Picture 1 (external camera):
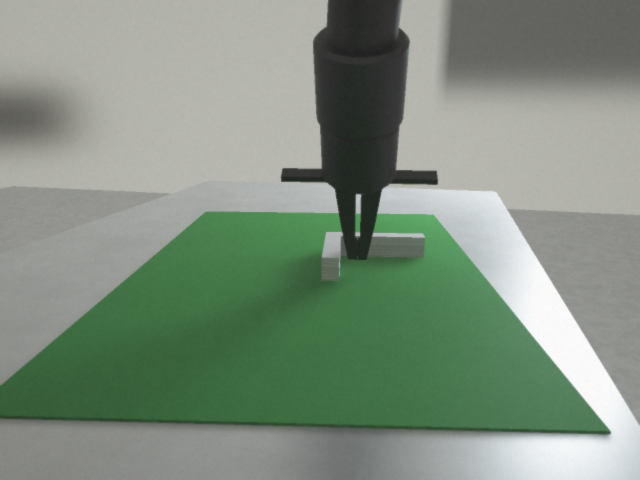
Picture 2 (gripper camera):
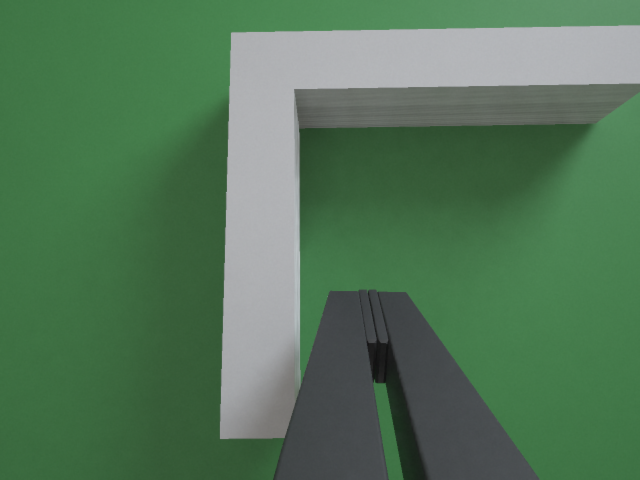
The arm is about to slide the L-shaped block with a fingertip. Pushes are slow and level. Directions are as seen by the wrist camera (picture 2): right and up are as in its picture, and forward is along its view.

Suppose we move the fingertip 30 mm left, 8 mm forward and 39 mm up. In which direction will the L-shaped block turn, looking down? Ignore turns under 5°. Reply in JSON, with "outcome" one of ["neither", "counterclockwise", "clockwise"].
{"outcome": "clockwise"}

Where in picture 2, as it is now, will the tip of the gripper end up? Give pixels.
(242, 147)

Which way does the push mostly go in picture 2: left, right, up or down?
up

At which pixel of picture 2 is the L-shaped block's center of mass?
(359, 155)

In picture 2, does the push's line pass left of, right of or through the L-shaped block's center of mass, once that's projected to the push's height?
Left of it

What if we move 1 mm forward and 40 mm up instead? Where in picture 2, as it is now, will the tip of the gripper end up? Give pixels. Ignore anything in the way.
(365, 140)

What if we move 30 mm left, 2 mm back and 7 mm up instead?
(235, 279)
